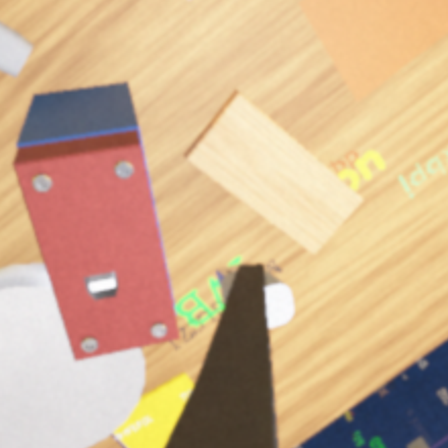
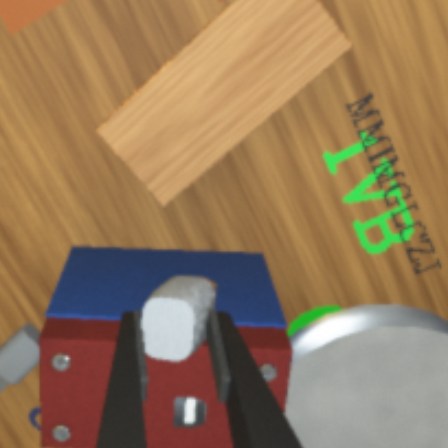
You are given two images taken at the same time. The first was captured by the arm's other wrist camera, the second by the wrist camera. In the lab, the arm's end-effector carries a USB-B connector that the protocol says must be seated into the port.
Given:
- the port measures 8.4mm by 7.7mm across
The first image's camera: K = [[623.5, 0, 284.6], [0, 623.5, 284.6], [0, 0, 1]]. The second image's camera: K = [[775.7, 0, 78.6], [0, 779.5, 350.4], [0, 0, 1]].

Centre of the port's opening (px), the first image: [102, 286]
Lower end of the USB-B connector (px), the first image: [231, 278]
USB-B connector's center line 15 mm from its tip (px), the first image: [248, 291]
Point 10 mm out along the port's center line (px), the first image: [103, 305]
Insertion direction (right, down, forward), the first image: [-0.26, -0.48, 0.84]
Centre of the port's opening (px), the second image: [190, 412]
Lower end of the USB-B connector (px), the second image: [199, 295]
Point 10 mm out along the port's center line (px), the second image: [190, 433]
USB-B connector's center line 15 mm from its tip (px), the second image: [184, 311]
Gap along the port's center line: 9.8 mm
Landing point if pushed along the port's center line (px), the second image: [198, 280]
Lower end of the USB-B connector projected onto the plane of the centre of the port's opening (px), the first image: [225, 261]

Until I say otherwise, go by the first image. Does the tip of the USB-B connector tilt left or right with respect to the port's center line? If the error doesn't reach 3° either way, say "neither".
Left

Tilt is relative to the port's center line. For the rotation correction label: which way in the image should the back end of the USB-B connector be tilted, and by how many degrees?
Left, 7.9°

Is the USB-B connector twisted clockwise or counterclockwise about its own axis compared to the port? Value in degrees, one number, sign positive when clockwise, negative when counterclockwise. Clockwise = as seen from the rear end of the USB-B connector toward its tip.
0.0

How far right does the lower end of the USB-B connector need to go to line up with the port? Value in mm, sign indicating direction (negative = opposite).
-34.2

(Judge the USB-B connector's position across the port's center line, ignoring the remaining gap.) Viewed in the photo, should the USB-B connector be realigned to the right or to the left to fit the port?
Left

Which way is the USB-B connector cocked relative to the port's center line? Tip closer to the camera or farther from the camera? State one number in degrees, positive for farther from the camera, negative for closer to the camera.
13.7

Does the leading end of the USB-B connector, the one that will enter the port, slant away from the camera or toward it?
away
